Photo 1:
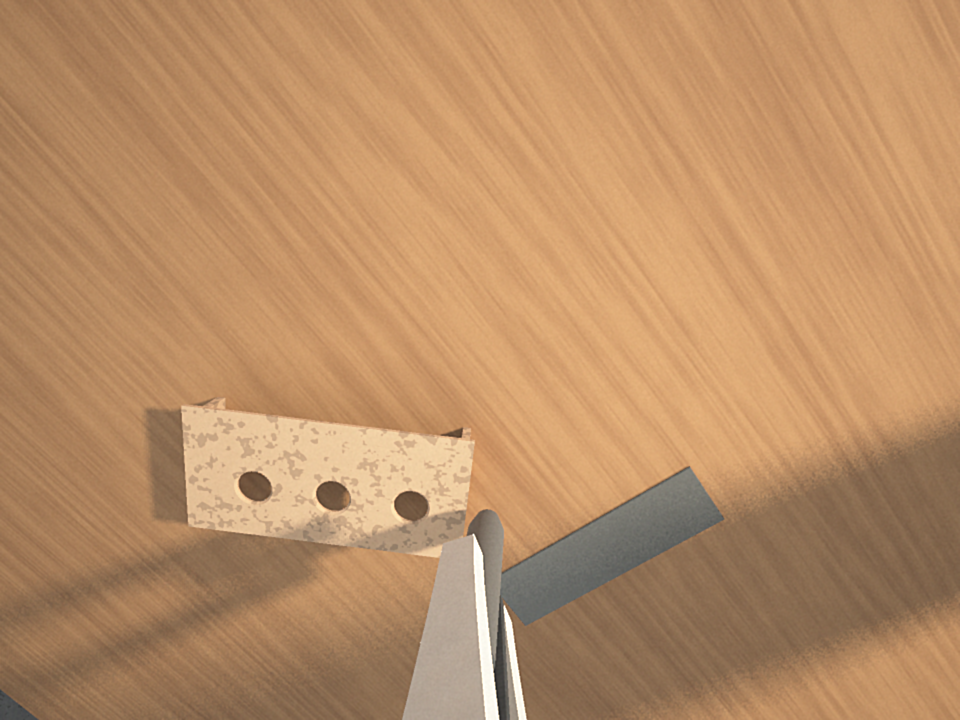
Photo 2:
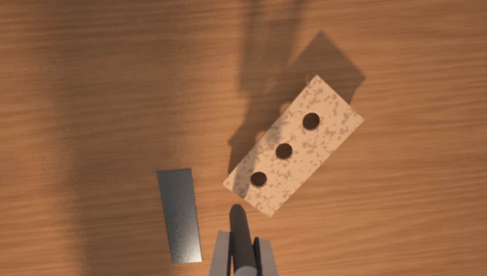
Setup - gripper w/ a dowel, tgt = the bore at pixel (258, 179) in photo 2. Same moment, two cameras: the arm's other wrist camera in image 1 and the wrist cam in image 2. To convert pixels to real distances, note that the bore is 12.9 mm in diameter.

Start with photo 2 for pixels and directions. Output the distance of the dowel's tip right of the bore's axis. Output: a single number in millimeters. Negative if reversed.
-20.0
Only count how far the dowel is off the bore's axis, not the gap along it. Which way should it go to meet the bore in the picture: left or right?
Right
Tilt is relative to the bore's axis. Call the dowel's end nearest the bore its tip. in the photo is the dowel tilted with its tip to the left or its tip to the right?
left
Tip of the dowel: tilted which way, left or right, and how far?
3° to the left
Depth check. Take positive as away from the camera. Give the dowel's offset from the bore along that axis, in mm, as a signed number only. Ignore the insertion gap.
+20.6
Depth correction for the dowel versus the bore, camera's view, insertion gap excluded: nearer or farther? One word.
nearer
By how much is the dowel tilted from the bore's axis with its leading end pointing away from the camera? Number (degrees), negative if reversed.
+1
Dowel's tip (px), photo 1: (487,519)
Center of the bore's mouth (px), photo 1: (410,507)
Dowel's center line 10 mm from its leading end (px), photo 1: (485,536)
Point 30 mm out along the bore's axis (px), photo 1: (392,562)
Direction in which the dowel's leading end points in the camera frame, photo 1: [0.09, -0.23, 0.97]
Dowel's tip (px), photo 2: (236,208)
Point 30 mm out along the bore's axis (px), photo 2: (264,201)
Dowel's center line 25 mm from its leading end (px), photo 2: (239,229)
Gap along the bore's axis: 3.4 mm
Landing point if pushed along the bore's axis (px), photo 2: (236,206)
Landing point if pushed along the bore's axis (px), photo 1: (487,514)
